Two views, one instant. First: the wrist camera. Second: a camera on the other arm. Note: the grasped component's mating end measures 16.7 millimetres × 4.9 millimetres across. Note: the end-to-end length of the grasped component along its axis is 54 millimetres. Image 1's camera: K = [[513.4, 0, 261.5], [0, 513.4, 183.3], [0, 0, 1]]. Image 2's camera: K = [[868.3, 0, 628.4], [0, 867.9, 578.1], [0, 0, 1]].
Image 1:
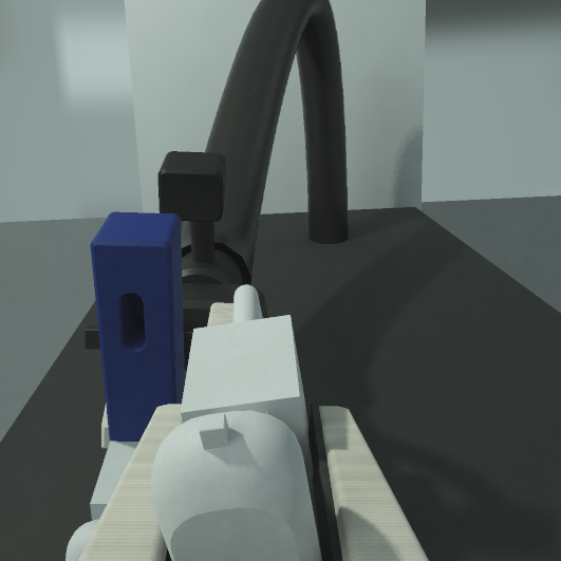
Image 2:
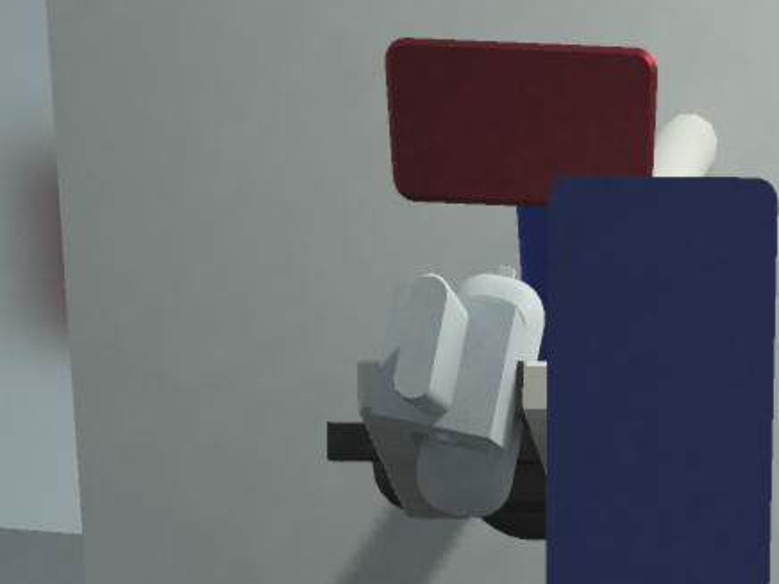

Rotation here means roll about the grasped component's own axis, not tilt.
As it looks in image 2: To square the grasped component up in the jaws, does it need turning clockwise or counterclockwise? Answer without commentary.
Counterclockwise
